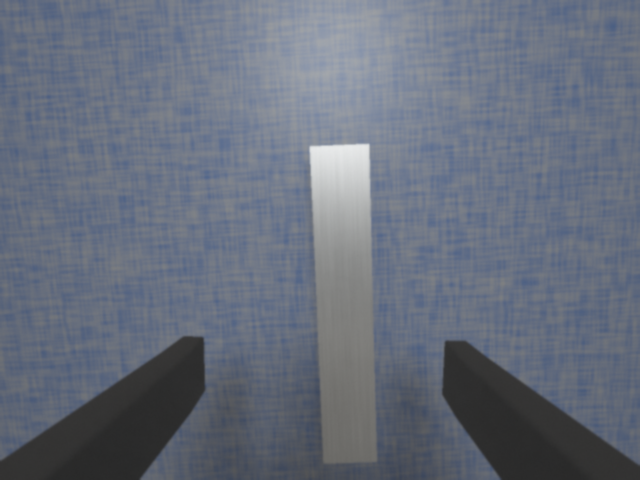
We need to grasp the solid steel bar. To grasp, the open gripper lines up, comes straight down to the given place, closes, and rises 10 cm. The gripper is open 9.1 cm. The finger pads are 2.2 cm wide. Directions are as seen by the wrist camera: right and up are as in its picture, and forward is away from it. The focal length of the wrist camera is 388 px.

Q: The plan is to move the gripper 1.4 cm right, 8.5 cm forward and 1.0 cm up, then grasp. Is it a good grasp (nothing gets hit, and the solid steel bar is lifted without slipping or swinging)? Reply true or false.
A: true

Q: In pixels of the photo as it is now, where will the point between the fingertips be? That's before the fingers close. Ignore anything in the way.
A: [345, 303]

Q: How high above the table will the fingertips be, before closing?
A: 0.5 cm
